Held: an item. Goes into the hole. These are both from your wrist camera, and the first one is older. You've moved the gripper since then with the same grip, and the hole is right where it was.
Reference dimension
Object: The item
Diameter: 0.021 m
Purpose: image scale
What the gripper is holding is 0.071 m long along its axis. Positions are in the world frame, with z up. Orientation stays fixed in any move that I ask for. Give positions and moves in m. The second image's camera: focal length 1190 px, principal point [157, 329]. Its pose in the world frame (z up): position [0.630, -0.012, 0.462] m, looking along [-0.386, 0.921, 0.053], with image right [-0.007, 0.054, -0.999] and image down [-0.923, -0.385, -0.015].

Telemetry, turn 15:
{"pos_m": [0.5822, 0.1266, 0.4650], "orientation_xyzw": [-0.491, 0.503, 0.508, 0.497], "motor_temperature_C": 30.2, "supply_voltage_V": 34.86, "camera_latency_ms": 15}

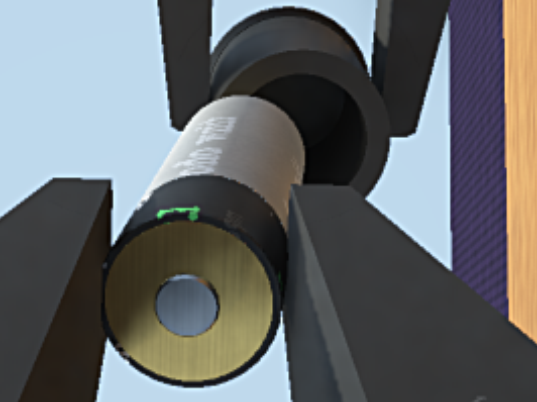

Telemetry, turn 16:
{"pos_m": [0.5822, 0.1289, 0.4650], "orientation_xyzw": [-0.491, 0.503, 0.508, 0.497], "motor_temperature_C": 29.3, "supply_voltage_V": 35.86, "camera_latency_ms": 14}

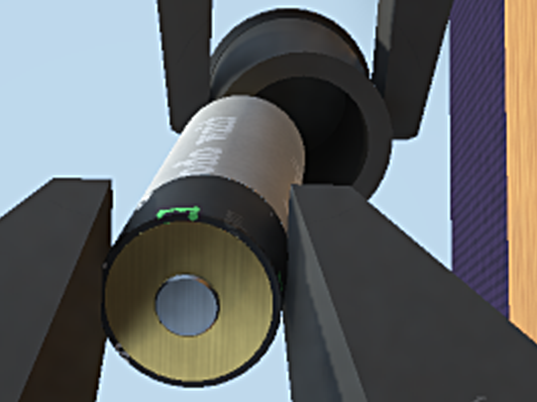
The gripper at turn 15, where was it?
[0.5822, 0.1266, 0.4650]
